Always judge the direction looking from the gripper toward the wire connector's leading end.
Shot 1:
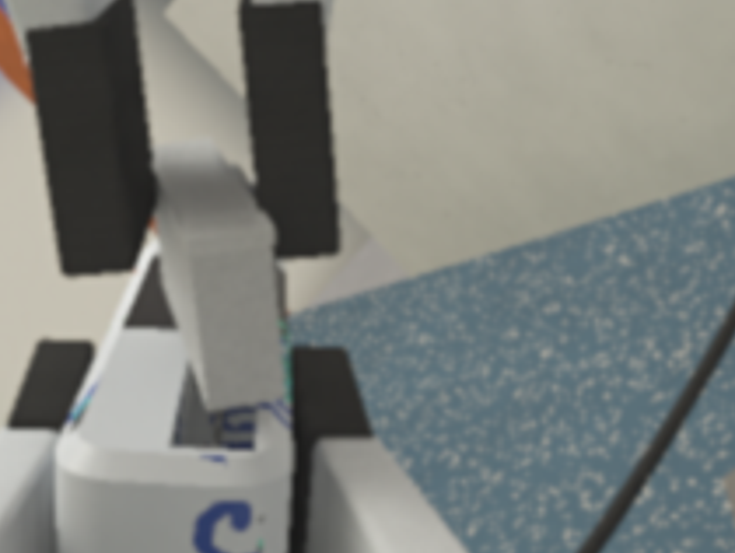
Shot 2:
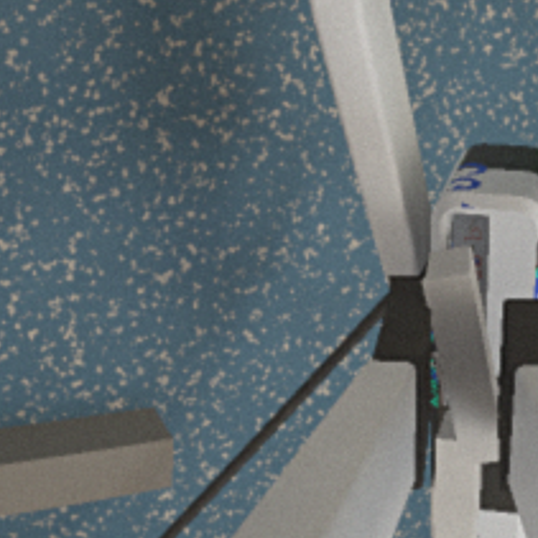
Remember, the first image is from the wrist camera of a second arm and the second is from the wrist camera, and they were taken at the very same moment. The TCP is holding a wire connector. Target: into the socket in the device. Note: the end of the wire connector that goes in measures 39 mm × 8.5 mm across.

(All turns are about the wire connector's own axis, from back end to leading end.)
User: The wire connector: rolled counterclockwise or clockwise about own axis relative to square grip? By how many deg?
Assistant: counterclockwise, 12.1 deg
